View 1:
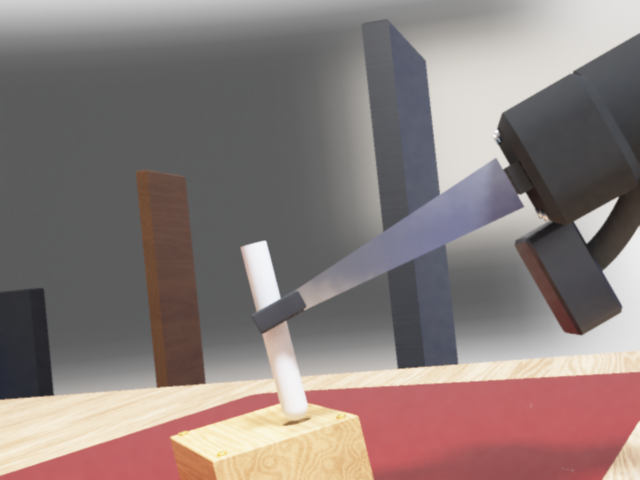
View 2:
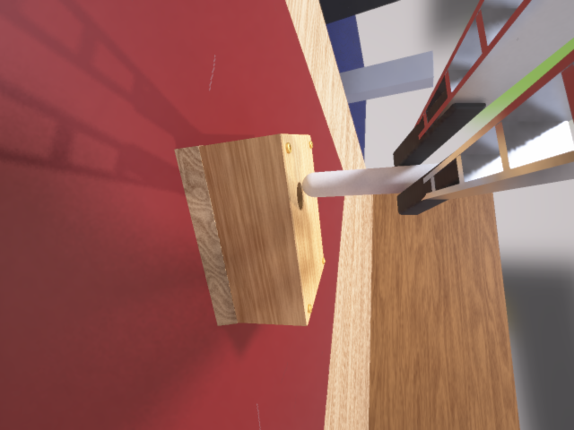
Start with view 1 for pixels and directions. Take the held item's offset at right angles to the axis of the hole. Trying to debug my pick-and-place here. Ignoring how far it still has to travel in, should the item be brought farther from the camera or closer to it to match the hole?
Farther
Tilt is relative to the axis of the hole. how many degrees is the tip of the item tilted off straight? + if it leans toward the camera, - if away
+2.0°
